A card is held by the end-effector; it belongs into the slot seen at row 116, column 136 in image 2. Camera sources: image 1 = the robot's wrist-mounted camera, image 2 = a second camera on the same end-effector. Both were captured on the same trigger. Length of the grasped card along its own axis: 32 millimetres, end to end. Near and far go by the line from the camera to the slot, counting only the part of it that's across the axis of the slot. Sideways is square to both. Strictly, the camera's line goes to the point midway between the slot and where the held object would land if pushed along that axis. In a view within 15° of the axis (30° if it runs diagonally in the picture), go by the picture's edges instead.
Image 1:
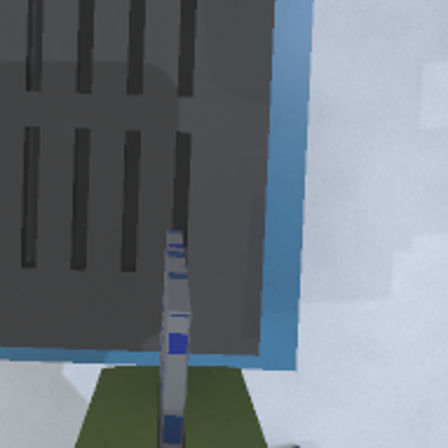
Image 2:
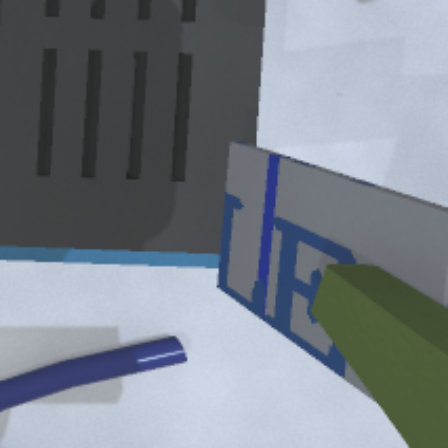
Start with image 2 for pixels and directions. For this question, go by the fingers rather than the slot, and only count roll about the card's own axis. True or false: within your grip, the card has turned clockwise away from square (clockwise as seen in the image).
True
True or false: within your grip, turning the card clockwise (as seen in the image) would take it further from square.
True
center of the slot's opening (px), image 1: (130, 201)
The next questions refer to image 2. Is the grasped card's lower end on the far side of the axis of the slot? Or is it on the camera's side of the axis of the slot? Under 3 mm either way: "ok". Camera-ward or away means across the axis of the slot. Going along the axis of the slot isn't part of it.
far side
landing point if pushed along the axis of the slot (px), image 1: (169, 276)
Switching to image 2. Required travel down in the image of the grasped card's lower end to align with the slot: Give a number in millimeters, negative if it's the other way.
-9.2
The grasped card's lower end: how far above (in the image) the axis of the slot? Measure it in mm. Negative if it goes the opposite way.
-9.2
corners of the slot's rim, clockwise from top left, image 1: (125, 129), (141, 130), (136, 272), (120, 271)
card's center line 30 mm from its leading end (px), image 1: (171, 427)
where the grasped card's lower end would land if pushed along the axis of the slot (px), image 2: (170, 183)
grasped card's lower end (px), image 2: (229, 214)
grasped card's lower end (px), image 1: (169, 310)
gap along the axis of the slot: 15.9 mm
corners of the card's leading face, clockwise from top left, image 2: (229, 140), (242, 141), (228, 287), (216, 286)
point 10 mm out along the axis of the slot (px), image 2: (168, 127)
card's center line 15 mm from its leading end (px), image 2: (309, 256)
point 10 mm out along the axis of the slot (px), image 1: (126, 213)
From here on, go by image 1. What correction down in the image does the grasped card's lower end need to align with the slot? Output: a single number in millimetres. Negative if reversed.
-13.0
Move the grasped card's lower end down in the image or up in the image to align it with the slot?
up
